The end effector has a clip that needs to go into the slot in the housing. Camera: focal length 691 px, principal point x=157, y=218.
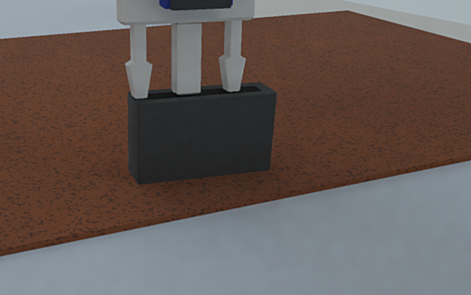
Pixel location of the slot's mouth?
x=202, y=92
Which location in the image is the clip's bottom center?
x=186, y=92
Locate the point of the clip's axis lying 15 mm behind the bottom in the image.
x=186, y=43
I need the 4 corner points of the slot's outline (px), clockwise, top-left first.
x=140, y=94, x=254, y=85, x=262, y=91, x=146, y=100
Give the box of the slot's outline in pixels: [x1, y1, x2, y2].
[140, 85, 262, 100]
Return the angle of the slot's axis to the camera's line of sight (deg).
74
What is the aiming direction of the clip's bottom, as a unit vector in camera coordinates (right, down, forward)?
[0.01, 0.92, 0.38]
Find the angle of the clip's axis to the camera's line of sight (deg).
78
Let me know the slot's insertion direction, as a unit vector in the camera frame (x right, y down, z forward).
[-0.01, 0.89, 0.45]
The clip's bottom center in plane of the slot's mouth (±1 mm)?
yes
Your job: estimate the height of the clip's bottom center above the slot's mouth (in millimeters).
0
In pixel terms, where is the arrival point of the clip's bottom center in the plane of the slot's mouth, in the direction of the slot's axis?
x=186, y=94
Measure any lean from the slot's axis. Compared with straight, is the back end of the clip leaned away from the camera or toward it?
Away from the camera
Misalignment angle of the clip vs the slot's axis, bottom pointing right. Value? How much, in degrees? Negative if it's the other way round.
1
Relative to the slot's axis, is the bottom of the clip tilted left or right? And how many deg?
1° right
